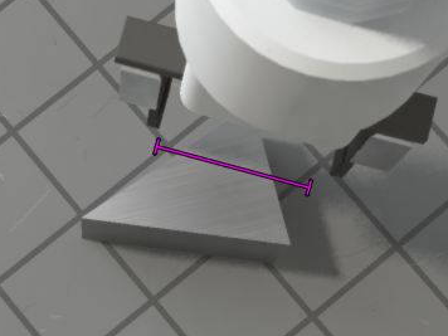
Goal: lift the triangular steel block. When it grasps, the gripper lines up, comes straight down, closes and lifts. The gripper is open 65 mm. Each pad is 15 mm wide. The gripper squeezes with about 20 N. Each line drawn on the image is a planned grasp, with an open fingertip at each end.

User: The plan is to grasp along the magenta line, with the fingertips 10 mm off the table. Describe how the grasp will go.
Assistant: It slips out of the fingers as they lift.
